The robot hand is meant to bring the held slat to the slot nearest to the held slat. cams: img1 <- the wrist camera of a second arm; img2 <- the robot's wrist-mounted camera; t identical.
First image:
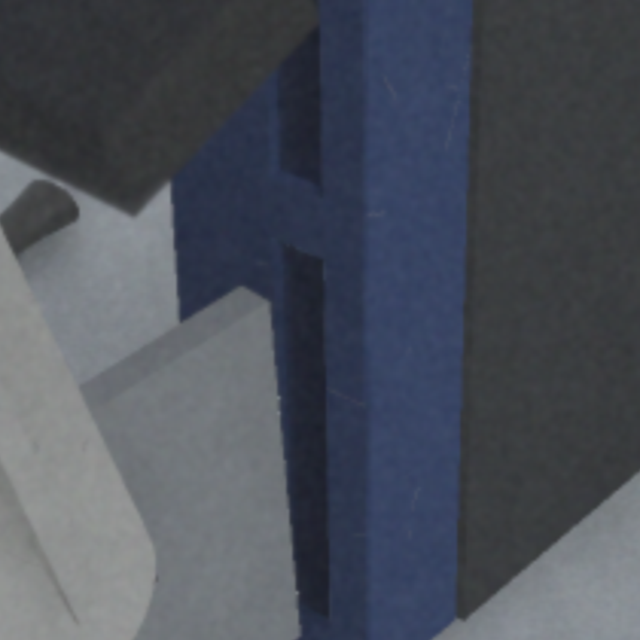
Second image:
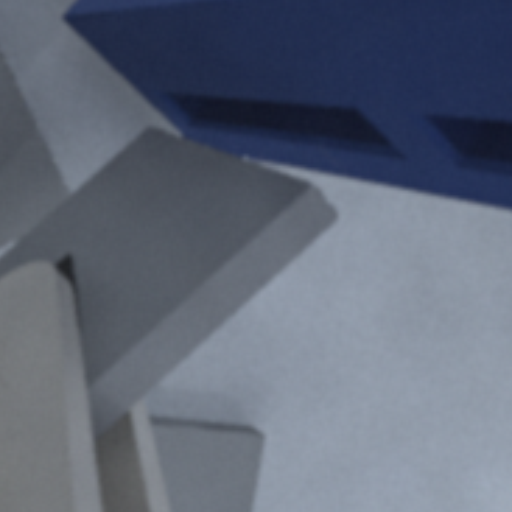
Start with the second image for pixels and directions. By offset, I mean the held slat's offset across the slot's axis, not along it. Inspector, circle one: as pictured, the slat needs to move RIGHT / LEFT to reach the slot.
Left
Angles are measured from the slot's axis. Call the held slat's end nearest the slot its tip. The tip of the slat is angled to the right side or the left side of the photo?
It is angled to the right side.
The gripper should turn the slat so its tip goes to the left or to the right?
So the tip goes to the left.
